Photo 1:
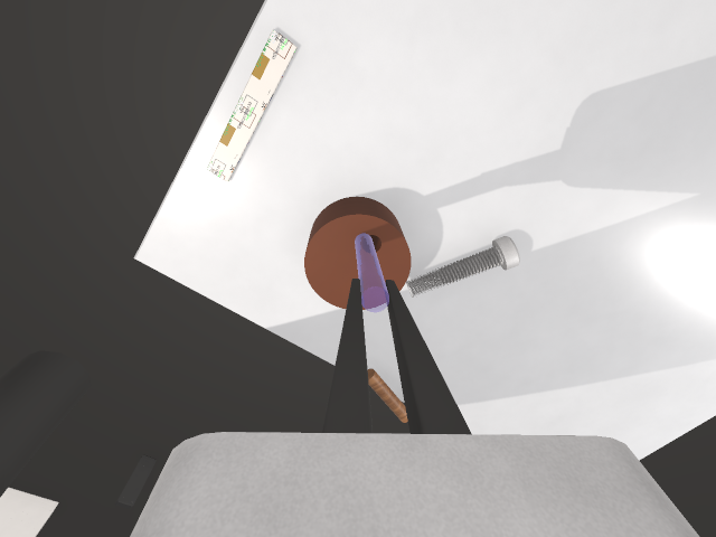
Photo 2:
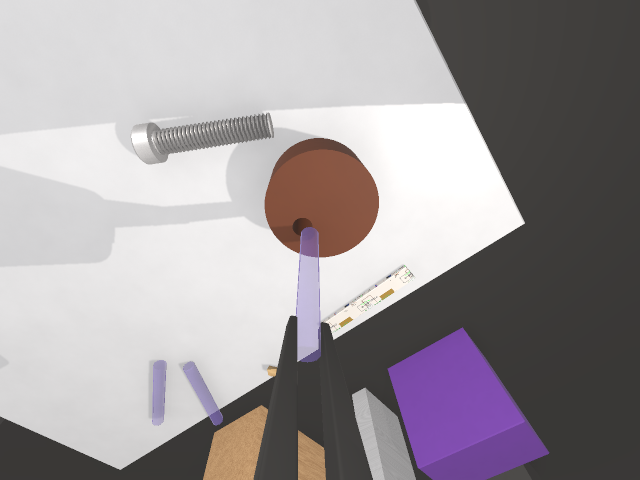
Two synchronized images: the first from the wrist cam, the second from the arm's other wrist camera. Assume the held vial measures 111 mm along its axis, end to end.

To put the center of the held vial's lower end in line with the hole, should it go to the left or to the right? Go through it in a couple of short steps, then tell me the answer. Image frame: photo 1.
Leading end at [363, 241], hole at [371, 244]
Gap along the axis ≈ 2.5 mm
Pushed straight in, it lands at [363, 240]
Its miss has a component of 7.6 px to the left
Scale that way ≈ 1.23 px/mm
Offset = 7.6 / 1.23 = 6.2 mm
Answer: Right
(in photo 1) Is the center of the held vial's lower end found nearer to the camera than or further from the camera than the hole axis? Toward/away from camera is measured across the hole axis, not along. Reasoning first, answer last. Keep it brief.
Photo 1: leading end at [363, 241], hole at [371, 244]
Photo 2: leading end at [309, 233], hole at [302, 227]
Let g be the gap along the axis, d the offset away from photo 1's camera, and s the offset to the right in photo 1
s ≈ -6.2 mm
In photo 1 it looks -3.1 mm out along the axis: 0.4 g + 0.92 d + 0.03 s = -3.1
In photo 2 it looks 5.6 mm out along the axis: 0.42 g - 0.9 d - 0.1 s = 5.6
Solving: g = 2.6 mm, d = -4.3 mm
Answer: Nearer
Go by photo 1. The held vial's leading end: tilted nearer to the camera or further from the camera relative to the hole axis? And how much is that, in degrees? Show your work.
If it were straight, the held vial would be seen about 23° from end-on
It's seen about 15° from end-on
Its rear end leans 23 - 15 = 8° nearer to the camera, so its leading end points further from the camera
Answer: Further, 8°
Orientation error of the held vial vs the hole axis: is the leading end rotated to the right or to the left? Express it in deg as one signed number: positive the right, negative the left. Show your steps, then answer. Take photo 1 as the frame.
Leading end at [363, 241]
50 mm back along its center line: [367, 261]
If it were straight, that would be at [366, 270]
The difference has a component of 1.9 px to the right
At about 1.49 px/mm, that's 1.9 / 1.49 = 1.3 mm
Its rear end leans asin(1.3 / 50) = 1° that way, so its leading end points to the left
Answer: -1
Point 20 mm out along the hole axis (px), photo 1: [373, 254]
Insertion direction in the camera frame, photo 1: [-0.03, -0.46, 0.89]
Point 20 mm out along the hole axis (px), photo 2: [302, 238]
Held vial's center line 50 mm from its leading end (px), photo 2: [308, 274]
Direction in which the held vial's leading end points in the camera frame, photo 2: [-0.02, -0.57, 0.82]
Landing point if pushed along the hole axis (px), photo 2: [309, 232]
